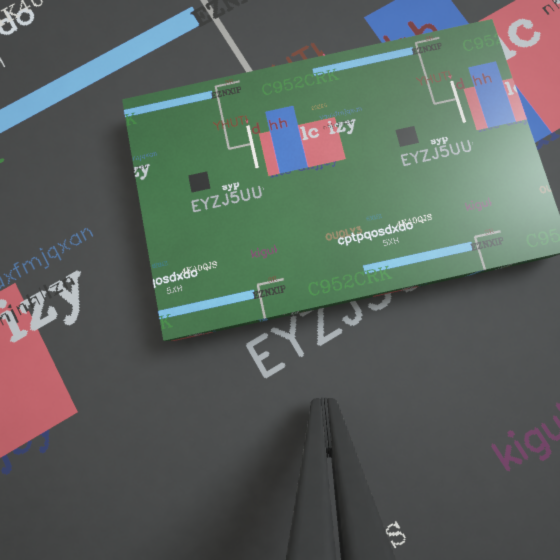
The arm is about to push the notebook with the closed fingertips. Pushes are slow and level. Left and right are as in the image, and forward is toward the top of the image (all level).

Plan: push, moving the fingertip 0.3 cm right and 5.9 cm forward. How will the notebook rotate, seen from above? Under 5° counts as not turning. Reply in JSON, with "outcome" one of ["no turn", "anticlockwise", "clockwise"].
{"outcome": "no turn"}

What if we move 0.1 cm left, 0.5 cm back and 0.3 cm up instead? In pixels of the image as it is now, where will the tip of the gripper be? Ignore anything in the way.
(321, 418)

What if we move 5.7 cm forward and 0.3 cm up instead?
(321, 228)
